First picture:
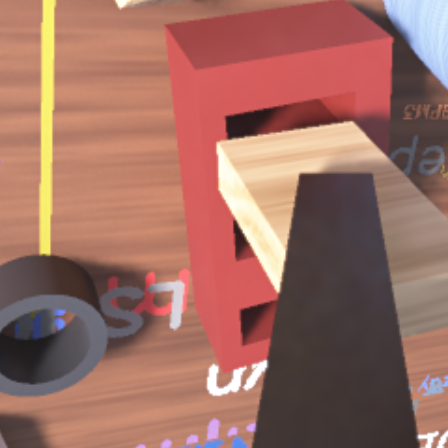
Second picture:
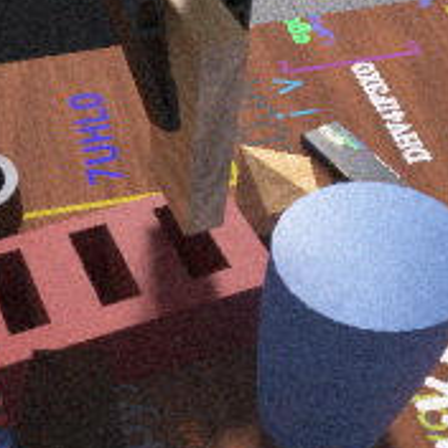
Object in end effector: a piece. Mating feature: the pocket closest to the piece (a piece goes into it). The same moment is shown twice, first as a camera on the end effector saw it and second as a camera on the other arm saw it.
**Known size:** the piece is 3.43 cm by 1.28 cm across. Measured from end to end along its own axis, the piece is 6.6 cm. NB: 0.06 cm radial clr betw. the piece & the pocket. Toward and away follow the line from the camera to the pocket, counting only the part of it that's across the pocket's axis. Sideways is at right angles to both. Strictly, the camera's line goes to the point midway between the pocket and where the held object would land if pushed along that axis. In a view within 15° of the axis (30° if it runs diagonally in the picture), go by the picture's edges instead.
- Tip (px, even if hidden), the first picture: [286, 153]
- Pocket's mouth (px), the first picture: [292, 127]
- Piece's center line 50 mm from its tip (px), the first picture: [370, 265]
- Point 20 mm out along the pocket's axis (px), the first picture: [322, 163]
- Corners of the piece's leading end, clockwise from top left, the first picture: [219, 142], [349, 122], [347, 164], [221, 185]
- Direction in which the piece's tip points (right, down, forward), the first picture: [-0.38, -0.43, 0.82]
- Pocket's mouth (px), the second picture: [190, 237]
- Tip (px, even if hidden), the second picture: [184, 198]
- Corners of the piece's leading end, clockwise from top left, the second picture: [150, 170], [183, 163], [220, 227], [185, 235]
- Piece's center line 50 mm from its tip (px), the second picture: [196, 60]
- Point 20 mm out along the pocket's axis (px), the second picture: [193, 192]
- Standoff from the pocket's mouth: 12.2 mm
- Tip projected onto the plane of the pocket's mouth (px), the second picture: [182, 224]
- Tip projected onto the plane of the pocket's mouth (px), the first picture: [269, 131]
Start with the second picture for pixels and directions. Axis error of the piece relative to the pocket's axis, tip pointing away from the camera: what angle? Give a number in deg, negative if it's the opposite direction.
-1
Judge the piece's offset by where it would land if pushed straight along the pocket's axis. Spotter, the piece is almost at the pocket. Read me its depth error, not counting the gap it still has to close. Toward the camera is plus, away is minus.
-5.8 mm
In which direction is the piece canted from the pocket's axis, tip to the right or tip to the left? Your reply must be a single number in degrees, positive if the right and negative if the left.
-1
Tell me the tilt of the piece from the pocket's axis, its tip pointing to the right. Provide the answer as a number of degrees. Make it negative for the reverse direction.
-1
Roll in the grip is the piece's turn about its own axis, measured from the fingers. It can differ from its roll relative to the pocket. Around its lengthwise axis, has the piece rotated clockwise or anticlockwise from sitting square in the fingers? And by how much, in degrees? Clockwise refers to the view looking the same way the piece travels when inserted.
Clockwise, 3°
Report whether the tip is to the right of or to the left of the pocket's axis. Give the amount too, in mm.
Left, 2.8 mm
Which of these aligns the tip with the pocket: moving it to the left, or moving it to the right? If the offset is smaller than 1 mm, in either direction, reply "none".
Right
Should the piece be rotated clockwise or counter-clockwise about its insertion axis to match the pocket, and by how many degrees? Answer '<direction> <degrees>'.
counter-clockwise 3
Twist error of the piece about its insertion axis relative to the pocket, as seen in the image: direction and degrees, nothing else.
clockwise 3°
